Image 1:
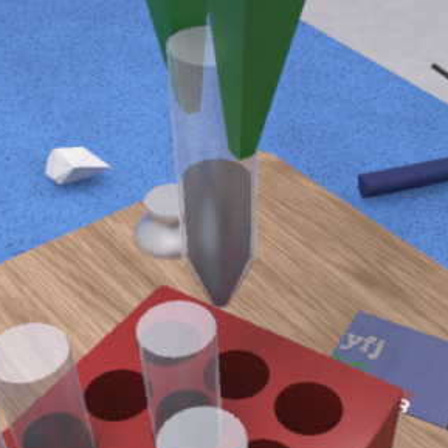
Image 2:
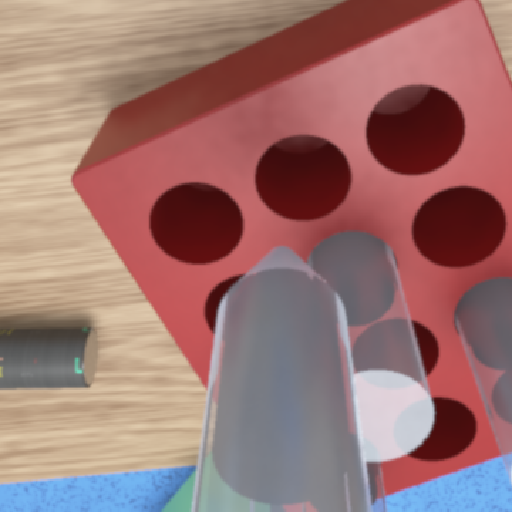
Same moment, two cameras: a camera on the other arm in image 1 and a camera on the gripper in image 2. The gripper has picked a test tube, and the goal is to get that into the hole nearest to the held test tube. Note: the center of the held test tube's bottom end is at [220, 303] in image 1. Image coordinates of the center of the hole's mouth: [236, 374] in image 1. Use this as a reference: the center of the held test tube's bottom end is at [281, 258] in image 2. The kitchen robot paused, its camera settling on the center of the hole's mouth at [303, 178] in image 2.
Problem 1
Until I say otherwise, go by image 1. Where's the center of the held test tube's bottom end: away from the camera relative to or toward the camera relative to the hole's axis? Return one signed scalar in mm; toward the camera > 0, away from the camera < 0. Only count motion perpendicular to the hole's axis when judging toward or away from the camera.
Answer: -4

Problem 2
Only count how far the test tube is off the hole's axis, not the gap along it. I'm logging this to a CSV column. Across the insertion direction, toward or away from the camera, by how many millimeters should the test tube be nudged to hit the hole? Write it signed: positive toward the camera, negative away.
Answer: 4

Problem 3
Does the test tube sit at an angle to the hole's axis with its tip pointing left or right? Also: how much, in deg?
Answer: left, 0.9°
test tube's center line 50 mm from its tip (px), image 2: [281, 428]

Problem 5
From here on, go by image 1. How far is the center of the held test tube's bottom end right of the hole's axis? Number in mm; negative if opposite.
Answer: -5
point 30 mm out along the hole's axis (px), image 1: [234, 320]
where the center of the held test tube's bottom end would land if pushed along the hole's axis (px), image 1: [224, 366]
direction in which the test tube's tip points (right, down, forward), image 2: [0.00, -0.33, 0.94]

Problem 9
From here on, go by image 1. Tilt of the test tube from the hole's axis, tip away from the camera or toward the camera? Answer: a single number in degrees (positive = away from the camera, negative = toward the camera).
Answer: -0.6
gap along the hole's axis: 35 mm
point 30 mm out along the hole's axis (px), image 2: [307, 238]
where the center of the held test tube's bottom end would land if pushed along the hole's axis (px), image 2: [281, 185]
